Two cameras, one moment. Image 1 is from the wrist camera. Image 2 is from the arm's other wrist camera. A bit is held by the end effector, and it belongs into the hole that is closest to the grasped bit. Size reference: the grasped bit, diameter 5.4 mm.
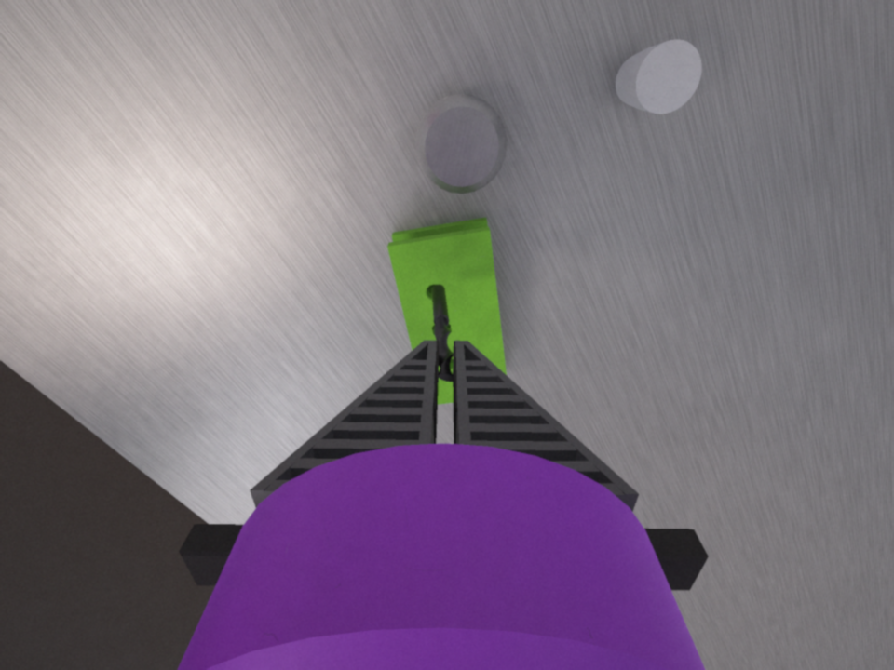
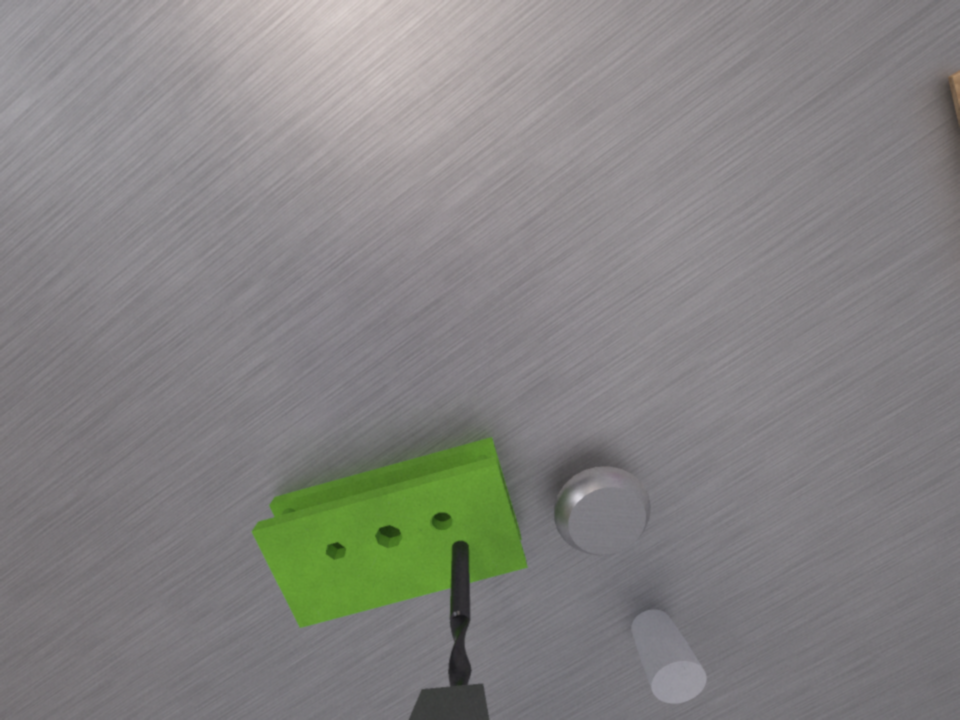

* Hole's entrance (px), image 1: (434, 292)
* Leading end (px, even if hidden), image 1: (438, 289)
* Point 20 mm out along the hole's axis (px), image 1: (433, 313)
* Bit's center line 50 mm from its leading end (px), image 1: (445, 360)
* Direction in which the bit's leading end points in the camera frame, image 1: [-0.06, -0.52, 0.85]
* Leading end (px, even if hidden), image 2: (460, 546)
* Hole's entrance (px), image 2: (442, 522)
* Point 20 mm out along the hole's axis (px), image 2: (440, 565)
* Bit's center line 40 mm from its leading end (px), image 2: (459, 673)
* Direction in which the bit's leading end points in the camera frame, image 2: [-0.04, -0.35, 0.94]
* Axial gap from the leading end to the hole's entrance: 10.5 mm
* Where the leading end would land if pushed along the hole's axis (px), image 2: (460, 524)
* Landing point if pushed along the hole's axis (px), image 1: (438, 279)
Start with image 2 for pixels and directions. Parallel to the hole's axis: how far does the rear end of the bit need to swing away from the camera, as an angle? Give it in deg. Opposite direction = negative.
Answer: -4
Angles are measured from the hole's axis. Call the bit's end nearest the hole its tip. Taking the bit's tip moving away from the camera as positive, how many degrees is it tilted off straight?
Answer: -4°
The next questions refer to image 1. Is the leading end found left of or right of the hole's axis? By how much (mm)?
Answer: Right, 1.5 mm
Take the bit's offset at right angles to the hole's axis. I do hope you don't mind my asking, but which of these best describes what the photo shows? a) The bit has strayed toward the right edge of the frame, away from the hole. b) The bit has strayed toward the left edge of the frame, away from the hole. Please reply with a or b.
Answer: a
